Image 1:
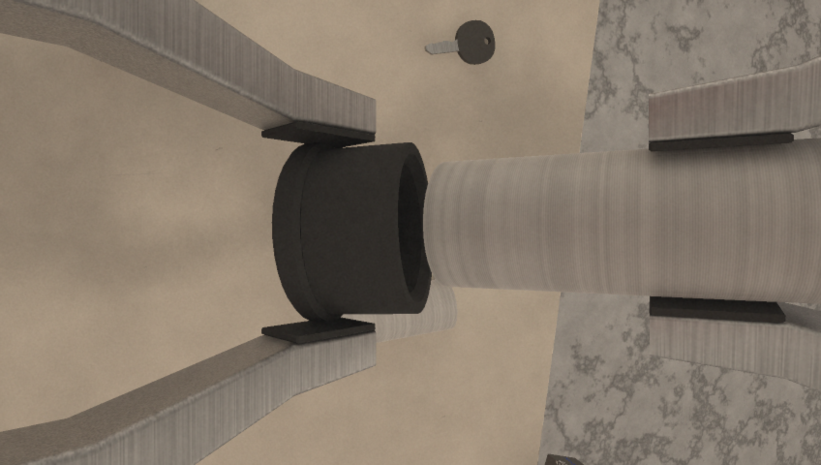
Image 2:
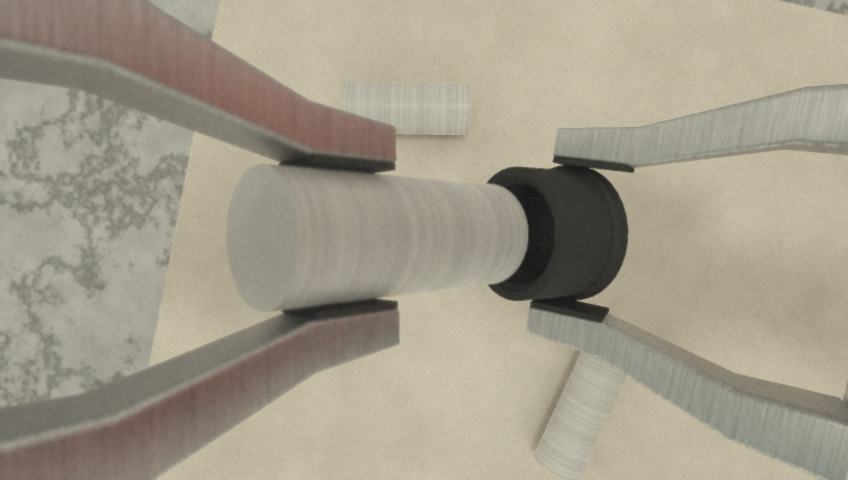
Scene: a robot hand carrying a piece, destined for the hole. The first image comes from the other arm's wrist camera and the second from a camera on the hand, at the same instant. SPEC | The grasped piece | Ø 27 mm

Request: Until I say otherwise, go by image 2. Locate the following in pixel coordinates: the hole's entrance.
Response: [512, 233]
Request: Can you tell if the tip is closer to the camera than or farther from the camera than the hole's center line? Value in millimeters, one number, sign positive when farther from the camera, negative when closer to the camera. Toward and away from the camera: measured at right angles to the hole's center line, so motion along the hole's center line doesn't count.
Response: 3
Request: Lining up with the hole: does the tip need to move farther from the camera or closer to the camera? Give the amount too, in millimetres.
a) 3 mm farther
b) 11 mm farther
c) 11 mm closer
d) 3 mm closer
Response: d
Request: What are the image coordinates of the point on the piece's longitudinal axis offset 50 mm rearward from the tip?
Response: [332, 236]
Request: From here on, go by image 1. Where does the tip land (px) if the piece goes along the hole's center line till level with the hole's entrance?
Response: [420, 225]
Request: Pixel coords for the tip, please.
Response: [448, 224]
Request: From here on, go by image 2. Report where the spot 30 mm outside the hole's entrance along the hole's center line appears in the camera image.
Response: [418, 235]
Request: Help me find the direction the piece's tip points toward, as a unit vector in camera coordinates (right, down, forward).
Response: [0.71, -0.02, 0.70]
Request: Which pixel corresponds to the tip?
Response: [486, 234]
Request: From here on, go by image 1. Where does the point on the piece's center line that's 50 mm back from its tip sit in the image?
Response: [713, 221]
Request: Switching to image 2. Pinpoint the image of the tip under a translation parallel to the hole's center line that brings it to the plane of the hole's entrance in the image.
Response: [503, 233]
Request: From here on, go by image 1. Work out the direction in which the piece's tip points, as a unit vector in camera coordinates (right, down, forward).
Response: [-0.90, 0.00, 0.43]
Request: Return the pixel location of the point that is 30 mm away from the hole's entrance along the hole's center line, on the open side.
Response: [562, 221]
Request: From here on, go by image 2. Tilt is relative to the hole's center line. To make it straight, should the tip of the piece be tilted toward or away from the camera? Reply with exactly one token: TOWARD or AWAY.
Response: TOWARD
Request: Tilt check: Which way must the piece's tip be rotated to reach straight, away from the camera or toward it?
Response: The tip must be rotated 12° toward the camera.
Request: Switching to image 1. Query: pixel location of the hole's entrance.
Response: [416, 227]
